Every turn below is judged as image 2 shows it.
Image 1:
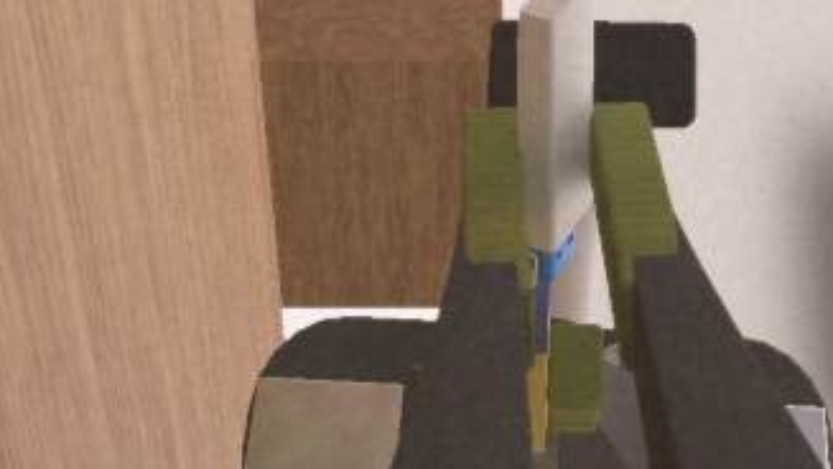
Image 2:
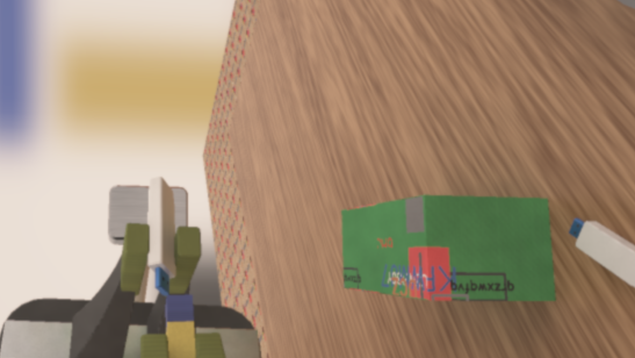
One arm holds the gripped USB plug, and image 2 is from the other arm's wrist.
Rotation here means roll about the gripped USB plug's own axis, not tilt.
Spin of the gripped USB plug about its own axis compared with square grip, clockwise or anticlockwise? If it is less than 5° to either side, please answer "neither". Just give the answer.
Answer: Anticlockwise
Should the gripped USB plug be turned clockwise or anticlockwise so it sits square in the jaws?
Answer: Clockwise
